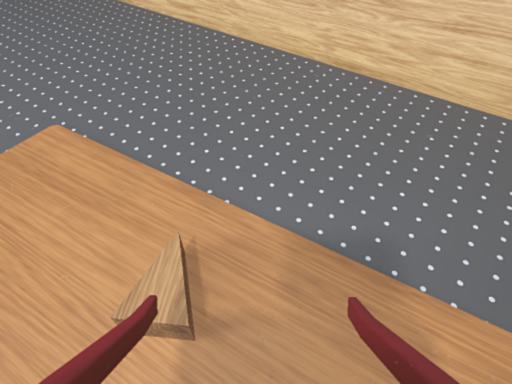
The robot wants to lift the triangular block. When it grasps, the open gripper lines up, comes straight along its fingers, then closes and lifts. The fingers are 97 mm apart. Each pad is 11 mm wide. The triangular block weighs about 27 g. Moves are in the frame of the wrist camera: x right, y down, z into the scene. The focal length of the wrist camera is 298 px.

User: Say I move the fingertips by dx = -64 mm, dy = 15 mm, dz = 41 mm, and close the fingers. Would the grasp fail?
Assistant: No.

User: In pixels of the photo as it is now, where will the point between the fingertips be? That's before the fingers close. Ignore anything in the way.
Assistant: (155, 305)

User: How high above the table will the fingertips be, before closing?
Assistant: 19 mm

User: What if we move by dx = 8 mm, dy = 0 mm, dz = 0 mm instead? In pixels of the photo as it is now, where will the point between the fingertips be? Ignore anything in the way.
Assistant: (267, 306)

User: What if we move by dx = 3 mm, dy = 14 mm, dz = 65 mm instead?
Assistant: (258, 291)

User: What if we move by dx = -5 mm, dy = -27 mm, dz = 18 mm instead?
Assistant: (244, 246)

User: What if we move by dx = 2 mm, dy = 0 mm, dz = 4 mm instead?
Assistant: (257, 303)
